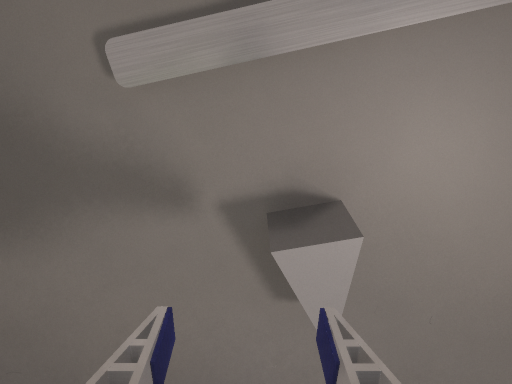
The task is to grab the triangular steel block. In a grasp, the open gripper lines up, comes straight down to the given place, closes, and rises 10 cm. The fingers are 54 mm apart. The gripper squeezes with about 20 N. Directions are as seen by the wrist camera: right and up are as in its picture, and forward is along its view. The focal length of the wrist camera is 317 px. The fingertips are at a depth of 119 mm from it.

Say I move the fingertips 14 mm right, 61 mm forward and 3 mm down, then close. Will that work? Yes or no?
No

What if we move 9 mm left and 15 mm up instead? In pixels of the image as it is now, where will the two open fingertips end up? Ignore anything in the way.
(150, 283) and (294, 284)

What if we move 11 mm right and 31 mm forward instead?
(213, 295) and (327, 296)

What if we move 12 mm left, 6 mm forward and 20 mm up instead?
(147, 267) and (284, 268)
